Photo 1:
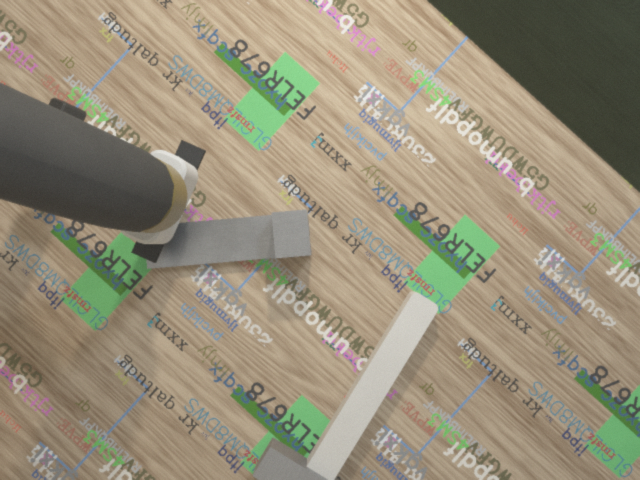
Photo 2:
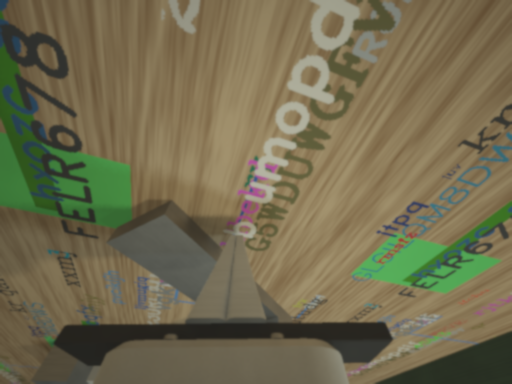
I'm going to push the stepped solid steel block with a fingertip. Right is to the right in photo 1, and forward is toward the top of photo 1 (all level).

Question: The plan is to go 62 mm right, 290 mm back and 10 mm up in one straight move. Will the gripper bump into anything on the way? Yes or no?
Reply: Yes
